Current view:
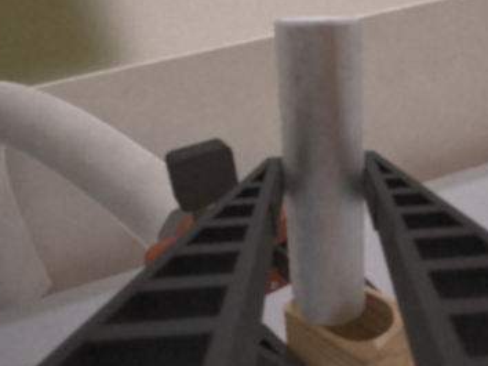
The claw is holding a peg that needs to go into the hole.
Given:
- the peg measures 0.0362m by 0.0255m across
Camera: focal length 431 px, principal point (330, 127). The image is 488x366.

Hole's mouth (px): (347, 309)
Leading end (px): (327, 295)
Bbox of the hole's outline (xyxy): [303, 283, 394, 341]
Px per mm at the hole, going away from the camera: 1.8
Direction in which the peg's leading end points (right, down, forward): [0.03, 0.96, 0.28]
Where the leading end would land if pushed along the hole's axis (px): (327, 297)
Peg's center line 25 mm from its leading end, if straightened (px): (323, 238)

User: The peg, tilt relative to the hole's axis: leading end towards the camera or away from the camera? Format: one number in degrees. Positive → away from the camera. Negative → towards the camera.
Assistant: 1

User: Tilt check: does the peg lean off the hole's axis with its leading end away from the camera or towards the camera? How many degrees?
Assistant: 1° away

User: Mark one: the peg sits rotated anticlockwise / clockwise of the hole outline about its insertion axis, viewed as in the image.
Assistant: clockwise

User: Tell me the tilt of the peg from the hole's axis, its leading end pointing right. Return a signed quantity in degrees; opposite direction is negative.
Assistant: -1

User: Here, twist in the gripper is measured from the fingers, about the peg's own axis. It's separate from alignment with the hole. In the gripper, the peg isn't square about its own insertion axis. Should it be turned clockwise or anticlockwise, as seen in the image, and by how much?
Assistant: clockwise, 16°

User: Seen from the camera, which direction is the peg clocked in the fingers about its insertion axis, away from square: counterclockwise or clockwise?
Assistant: counterclockwise

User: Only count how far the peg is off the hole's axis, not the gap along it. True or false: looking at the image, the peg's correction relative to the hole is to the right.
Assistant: True

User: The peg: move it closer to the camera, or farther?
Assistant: Closer

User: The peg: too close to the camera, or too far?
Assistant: Too far

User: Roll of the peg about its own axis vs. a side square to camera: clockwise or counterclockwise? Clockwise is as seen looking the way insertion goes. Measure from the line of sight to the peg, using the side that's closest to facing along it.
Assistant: Counterclockwise
